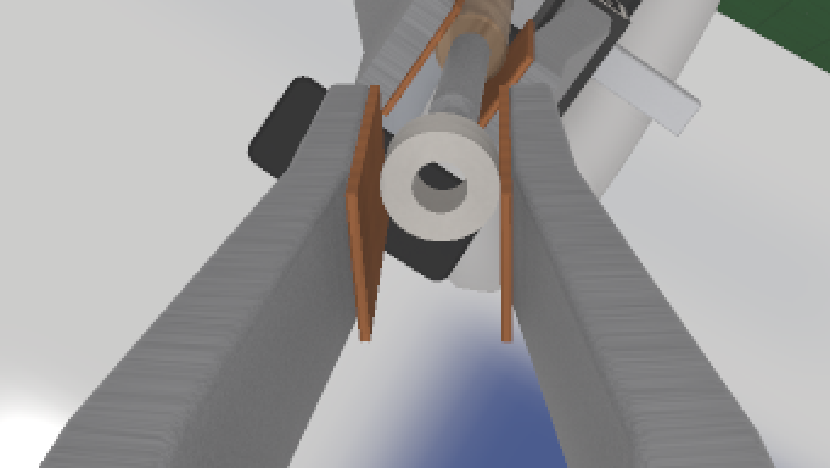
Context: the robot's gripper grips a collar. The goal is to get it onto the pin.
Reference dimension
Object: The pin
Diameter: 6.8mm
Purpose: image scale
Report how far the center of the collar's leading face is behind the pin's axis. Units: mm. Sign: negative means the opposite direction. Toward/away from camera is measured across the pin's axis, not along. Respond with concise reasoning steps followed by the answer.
Leading end at x=442, y=165, pin at x=452, y=120
Gap along the axis ≈ 0.5 mm
Pushed straight on, it lands at x=442, y=164
Its miss has a component of 44.7 px away from the viewer
Scale that way ≈ 6.93 px/mm
Offset = 44.7 / 6.93 = 6.5 mm
Answer: 6.5

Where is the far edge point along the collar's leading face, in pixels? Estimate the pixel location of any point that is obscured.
x=429, y=215

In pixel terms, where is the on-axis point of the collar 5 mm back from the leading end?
x=440, y=179

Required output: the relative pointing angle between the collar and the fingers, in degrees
9°
